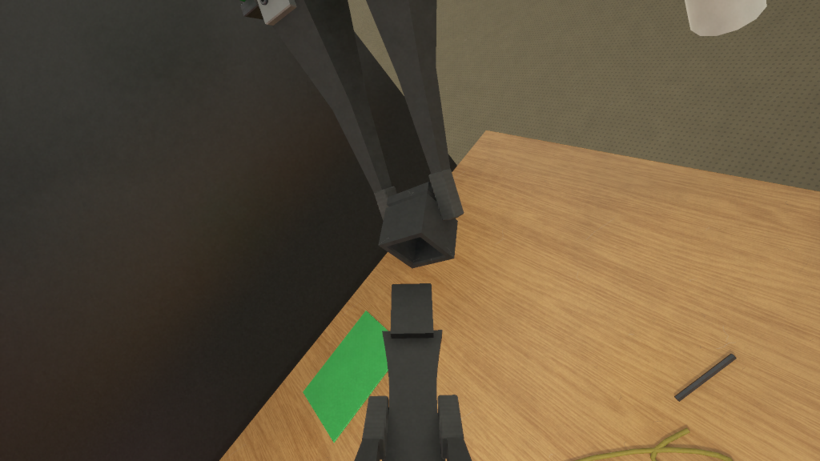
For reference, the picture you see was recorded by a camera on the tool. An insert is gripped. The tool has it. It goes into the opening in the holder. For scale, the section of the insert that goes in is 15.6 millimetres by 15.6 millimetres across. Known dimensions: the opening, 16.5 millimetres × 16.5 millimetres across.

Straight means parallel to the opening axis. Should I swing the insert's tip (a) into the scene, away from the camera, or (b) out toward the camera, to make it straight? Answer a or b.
b
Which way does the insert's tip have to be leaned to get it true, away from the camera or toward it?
Toward
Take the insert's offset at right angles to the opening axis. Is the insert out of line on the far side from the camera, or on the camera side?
On the far side from the camera, 5.3 mm.
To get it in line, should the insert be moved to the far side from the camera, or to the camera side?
To the camera side, 5.3 mm.
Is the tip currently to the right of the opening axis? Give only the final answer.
Yes
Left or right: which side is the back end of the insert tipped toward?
Right
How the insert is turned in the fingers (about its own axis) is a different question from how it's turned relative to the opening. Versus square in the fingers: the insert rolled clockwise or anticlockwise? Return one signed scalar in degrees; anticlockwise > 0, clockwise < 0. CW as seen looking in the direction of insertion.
0
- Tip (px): [411, 292]
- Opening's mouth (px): [416, 251]
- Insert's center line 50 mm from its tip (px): [413, 424]
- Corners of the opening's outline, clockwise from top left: [388, 247], [419, 238], [444, 256], [413, 264]
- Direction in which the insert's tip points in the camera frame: [-0.01, -0.79, 0.61]
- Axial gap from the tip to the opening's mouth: 16.2 mm
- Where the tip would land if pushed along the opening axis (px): [417, 258]
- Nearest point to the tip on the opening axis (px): [411, 287]
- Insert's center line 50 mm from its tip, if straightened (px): [392, 426]
